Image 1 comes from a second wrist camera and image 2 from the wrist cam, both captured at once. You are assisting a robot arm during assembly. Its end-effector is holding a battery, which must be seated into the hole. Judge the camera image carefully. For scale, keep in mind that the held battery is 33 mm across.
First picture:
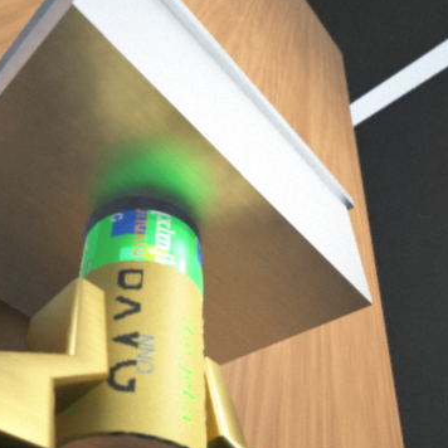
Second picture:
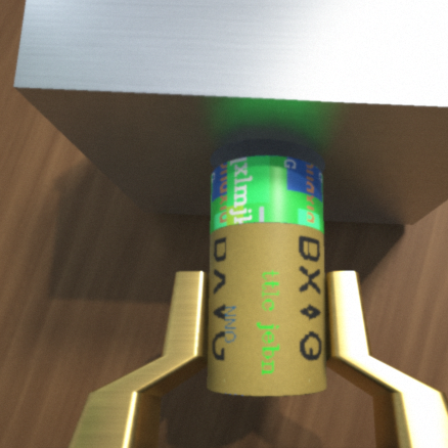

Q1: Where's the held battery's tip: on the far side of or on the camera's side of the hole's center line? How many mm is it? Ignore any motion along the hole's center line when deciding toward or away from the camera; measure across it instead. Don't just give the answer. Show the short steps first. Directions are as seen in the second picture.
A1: The second picture: tip at x=266, y=178, hole at x=267, y=166
The first picture: tip at x=142, y=252, hole at x=140, y=243
Let g be the gap along the axis, d the offset away from the second picture's camera, and s the offset to the right in the second picture
s ≈ 0.0 mm
In the second picture it looks 3.5 mm out along the axis: 0.92 g + 0.39 d = 3.5
In the first picture it looks 0.7 mm across the axis (right is positive): -0.65 d + 0.76 s = 0.7
Solving: g = 4.3 mm, d = -1.1 mm
Answer: Camera's side, 1.1 mm
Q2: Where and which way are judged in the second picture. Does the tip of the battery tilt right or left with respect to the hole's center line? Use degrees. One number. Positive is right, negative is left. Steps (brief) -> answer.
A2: Tip at x=266, y=178
50 mm back along its center line: x=266, y=347
If it were straight, that would be at x=258, y=347
The difference has a component of 8.4 px right
At about 3.54 px/mm, that's 8.4 / 3.54 = 2.4 mm
Its rear end leans asin(2.4 / 50) = 3° that way, so its tip points left
Answer: -3
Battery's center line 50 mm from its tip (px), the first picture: x=130, y=416
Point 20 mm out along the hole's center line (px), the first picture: x=134, y=295
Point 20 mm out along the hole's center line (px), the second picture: x=264, y=230
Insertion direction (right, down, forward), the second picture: [0.05, -0.99, 0.14]
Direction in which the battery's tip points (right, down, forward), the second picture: [0.00, -0.99, 0.14]
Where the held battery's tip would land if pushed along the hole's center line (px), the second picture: x=267, y=164
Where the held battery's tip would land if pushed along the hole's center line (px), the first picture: x=143, y=241
